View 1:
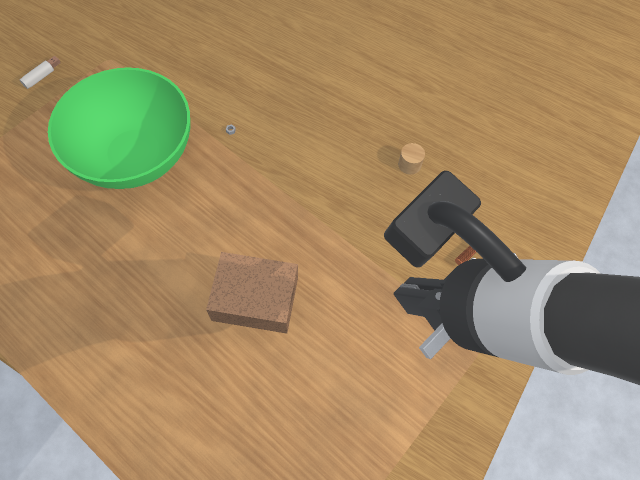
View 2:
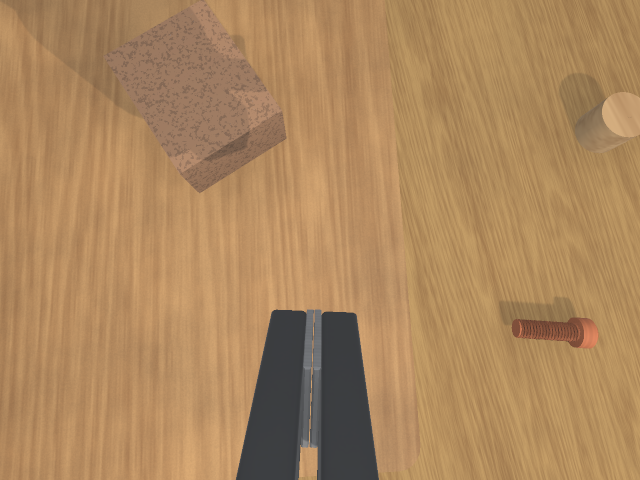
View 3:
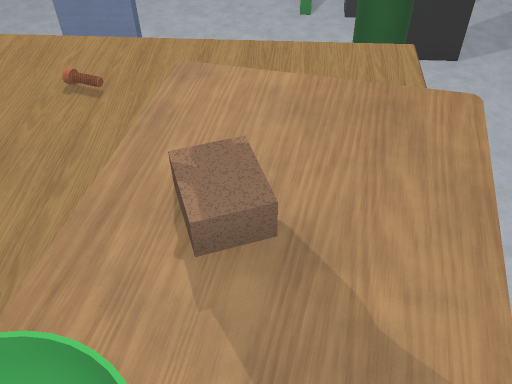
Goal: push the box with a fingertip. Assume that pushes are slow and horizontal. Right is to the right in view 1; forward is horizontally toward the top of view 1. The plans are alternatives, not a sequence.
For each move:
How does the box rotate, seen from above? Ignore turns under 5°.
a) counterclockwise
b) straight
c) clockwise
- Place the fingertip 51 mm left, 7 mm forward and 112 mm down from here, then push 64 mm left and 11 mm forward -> c
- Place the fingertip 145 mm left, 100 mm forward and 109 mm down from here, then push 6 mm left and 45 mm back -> a
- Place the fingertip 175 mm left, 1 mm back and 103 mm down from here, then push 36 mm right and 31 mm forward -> c
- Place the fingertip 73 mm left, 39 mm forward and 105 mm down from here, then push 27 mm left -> b
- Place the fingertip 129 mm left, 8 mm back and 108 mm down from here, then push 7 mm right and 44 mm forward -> a
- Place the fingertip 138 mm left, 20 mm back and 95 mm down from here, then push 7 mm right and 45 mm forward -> b
